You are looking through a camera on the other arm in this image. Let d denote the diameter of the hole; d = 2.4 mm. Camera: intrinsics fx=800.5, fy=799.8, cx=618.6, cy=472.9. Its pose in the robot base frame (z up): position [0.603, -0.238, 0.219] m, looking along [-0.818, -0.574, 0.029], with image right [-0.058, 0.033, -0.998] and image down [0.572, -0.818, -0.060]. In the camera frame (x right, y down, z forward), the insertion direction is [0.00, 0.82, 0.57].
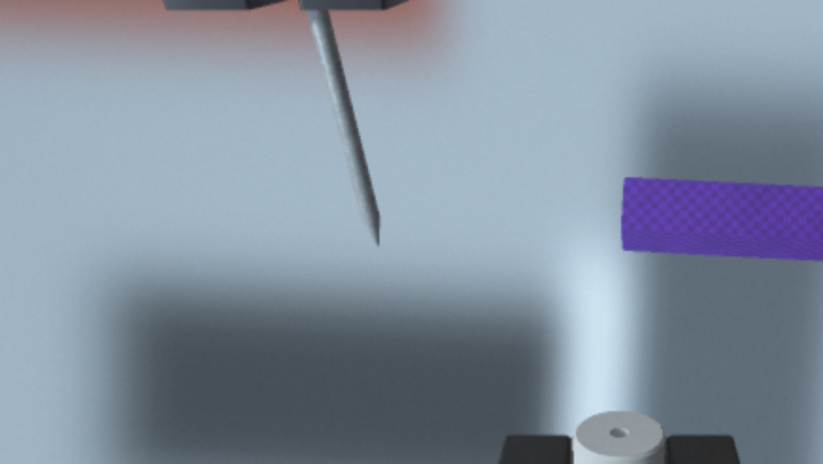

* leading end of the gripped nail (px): (377,245)
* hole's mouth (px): (619,432)
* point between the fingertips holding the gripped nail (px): (301,2)
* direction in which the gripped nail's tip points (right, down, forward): [0.08, 0.82, 0.57]
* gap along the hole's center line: 24.2 mm
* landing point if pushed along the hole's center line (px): (410,429)
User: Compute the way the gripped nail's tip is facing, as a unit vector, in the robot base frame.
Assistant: [0.00, -0.99, -0.11]
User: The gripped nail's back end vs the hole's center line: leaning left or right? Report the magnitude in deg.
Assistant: left, 5°
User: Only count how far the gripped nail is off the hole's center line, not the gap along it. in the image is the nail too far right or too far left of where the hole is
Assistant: too far left
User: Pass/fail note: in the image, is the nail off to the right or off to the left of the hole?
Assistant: Off to the left
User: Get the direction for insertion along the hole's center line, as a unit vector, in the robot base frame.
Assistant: [0.00, -1.00, -0.03]
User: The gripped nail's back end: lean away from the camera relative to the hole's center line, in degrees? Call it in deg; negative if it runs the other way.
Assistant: +1
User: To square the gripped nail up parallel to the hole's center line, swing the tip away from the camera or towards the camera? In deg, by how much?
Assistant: away, 1°
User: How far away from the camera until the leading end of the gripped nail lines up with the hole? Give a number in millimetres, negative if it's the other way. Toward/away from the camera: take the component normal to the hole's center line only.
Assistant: -4.8
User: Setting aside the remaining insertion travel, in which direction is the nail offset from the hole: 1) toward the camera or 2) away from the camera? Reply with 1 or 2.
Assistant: 2
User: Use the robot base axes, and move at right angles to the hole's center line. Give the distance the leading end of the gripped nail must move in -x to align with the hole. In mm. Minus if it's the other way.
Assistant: +0.9
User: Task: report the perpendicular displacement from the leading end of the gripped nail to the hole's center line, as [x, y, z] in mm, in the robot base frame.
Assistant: [-0.9, 0.9, -27.0]
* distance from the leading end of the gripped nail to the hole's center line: 27.0 mm
